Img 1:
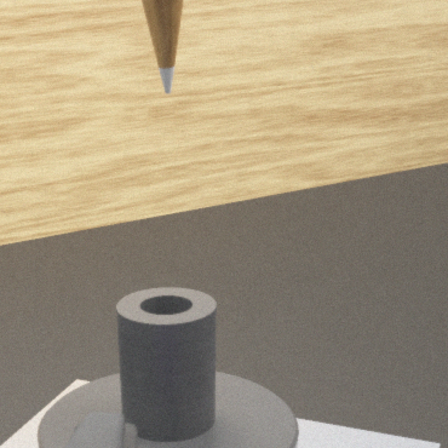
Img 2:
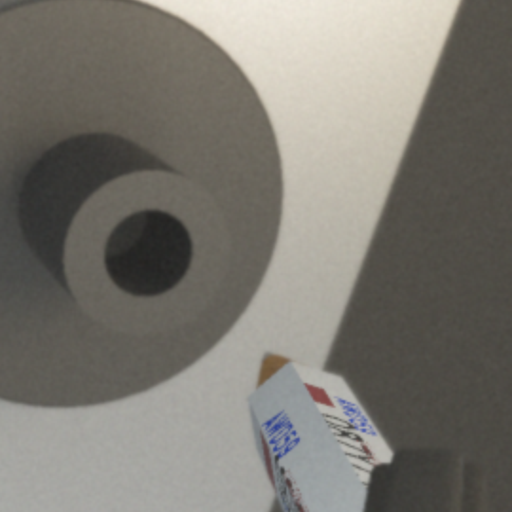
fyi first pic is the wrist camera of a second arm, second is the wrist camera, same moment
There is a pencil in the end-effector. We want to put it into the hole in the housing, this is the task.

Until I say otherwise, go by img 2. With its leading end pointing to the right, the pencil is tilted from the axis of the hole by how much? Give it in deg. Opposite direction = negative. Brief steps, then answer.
Leading end at [268, 356]
30 mm back along its center line: [318, 449]
If it were straight, that would be at [380, 453]
The difference has a component of 60.1 px to the left
At about 10.76 px/mm, that's 60.1 / 10.76 = 5.6 mm
Its tail end leans asin(5.6 / 30) = 11° that way, so its leading end points to the right
Answer: 11
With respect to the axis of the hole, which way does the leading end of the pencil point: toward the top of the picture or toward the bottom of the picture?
Down
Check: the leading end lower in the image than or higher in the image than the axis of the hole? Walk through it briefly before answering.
Leading end at [268, 356], hole at [148, 253]
Gap along the axis ≈ 41.6 mm
Pushed straight in, it lands at [158, 261]
Its miss has a component of 9.0 px toward the bottom of the picture
Scale that way ≈ 7.71 px/mm
Offset = 9.0 / 7.71 = 1.2 mm
Answer: Lower
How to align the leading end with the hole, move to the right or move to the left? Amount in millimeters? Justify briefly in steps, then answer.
Leading end at [268, 356], hole at [148, 253]
Gap along the axis ≈ 41.6 mm
Pushed straight in, it lands at [158, 261]
Its miss has a component of 8.8 px to the right
Scale that way ≈ 7.89 px/mm
Offset = 8.8 / 7.89 = 1.1 mm
Answer: Left, 1.1 mm
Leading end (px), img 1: [168, 92]
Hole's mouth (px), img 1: [166, 304]
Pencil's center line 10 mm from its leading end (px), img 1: [164, 36]
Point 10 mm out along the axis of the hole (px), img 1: [165, 258]
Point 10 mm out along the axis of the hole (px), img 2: [171, 272]
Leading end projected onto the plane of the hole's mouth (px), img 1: [171, 302]
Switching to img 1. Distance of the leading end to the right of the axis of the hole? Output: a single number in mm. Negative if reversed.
1.2
